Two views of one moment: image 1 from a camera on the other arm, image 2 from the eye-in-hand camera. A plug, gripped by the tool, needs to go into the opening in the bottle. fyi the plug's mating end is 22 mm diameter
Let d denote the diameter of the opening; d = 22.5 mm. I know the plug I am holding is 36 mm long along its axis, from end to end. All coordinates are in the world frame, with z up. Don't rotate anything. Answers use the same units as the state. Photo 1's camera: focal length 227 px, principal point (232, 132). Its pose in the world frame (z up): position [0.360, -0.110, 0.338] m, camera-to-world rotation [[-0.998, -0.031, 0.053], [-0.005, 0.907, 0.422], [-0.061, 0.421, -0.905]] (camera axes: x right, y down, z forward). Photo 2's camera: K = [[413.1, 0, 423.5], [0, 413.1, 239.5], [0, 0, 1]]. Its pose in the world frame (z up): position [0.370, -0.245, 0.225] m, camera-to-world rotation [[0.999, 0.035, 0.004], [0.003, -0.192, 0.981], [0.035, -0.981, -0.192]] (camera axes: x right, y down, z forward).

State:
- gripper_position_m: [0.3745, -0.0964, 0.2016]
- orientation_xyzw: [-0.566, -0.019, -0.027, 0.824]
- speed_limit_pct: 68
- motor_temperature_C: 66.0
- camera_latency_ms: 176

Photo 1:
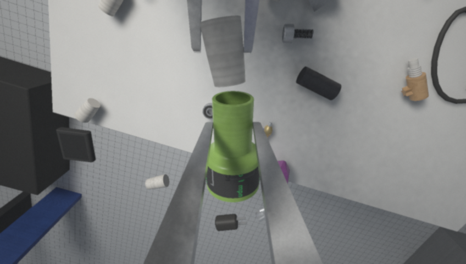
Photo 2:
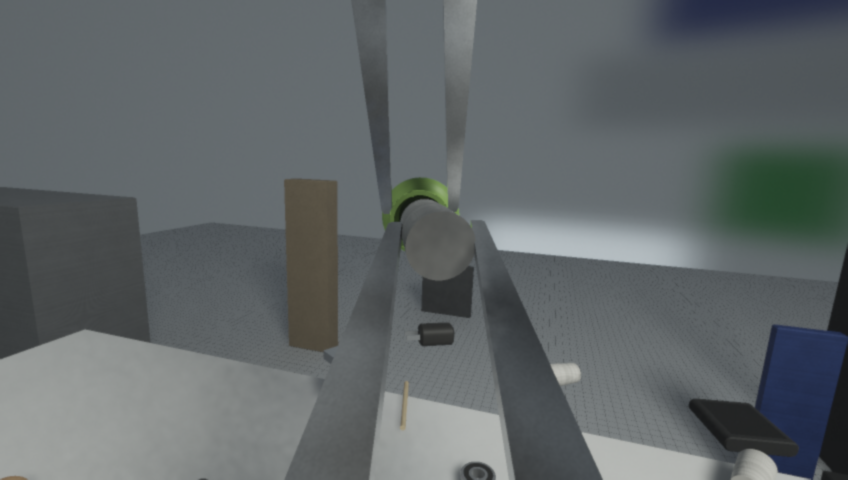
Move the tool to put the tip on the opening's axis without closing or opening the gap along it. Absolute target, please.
[0.3727, -0.0964, 0.2016]

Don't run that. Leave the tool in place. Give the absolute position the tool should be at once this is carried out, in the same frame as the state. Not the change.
[0.3745, -0.0964, 0.2016]
